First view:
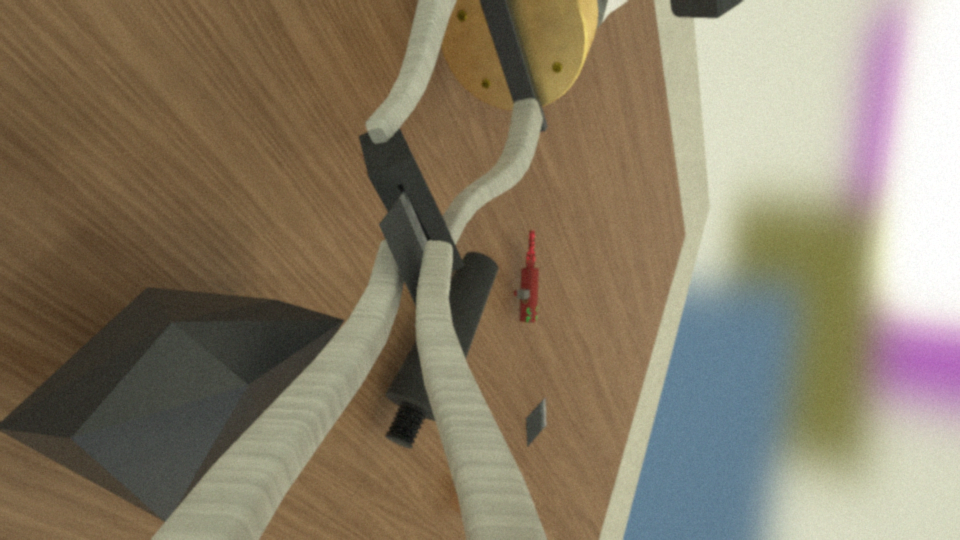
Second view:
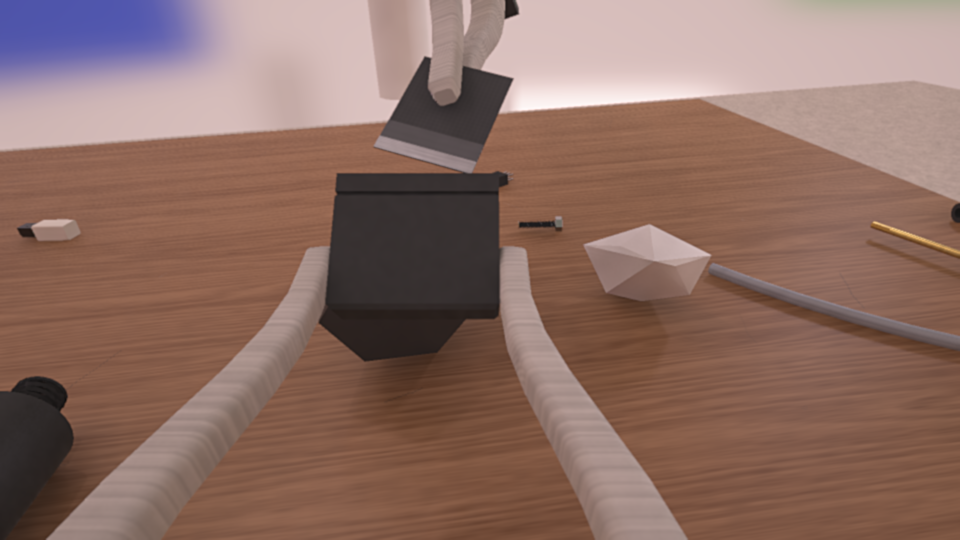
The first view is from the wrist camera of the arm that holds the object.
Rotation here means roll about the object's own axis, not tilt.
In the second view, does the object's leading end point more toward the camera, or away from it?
toward
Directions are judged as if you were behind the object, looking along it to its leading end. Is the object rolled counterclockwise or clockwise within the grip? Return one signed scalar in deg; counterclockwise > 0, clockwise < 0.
23
